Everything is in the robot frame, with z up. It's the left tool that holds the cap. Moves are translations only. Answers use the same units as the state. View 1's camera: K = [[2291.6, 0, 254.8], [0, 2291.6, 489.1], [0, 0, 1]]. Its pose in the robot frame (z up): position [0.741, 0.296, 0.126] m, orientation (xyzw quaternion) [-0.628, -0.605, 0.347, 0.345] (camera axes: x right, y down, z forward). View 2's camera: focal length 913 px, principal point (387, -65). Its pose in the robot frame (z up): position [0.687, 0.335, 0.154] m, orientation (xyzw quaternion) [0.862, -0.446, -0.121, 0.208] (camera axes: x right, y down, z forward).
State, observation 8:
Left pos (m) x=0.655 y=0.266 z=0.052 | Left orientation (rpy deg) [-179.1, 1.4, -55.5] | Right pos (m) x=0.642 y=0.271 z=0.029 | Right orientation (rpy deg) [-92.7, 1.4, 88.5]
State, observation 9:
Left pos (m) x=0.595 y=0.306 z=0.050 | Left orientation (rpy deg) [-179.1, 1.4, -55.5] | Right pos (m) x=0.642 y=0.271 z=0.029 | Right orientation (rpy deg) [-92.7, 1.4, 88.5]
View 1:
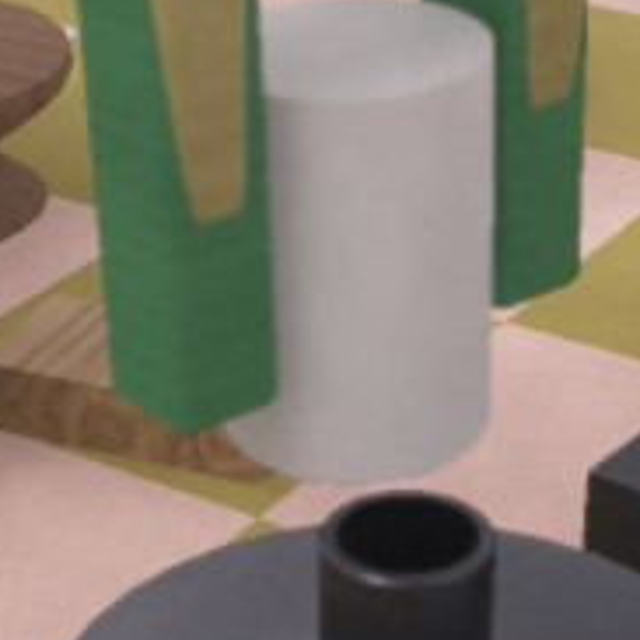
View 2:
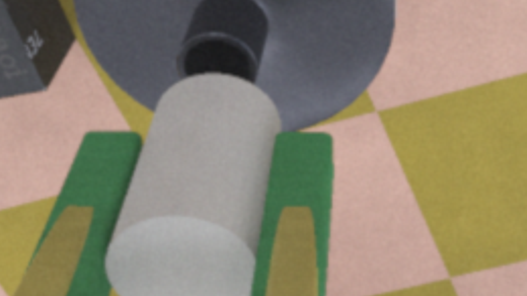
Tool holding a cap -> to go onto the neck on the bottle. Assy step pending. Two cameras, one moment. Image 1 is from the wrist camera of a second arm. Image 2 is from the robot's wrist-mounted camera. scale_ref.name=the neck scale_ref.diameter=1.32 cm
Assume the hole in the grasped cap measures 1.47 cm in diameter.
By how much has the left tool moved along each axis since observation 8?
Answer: x=-0.060 y=0.040 z=-0.002
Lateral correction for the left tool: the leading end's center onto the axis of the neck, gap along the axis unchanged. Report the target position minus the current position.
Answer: x=0.002 y=0.004 z=0.000
